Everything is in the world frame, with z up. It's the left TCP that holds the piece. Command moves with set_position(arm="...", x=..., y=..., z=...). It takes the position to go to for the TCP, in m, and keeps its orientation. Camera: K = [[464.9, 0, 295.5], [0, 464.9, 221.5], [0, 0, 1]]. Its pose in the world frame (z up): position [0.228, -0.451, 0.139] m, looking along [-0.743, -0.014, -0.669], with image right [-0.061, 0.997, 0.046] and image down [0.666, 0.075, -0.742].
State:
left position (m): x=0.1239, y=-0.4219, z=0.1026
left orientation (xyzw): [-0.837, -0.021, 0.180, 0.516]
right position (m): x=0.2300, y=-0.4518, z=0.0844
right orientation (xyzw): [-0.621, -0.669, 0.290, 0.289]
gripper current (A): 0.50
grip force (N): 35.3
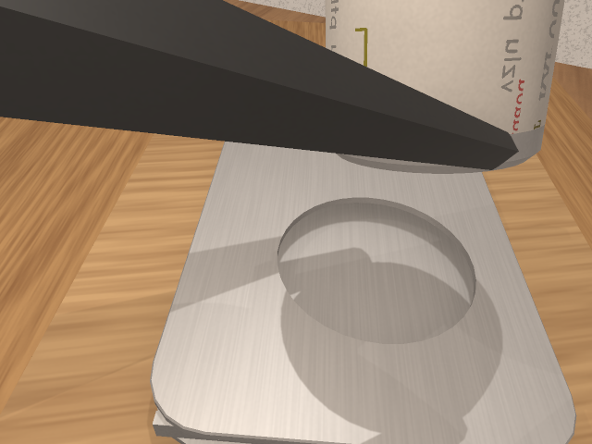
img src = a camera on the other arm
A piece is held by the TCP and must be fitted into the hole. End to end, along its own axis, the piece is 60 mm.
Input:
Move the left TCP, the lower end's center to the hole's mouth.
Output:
set_position(arm="left", x=0.1245, y=-0.4282, z=0.0652)
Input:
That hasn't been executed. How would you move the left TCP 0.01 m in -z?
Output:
set_position(arm="left", x=0.1239, y=-0.4219, z=0.0926)
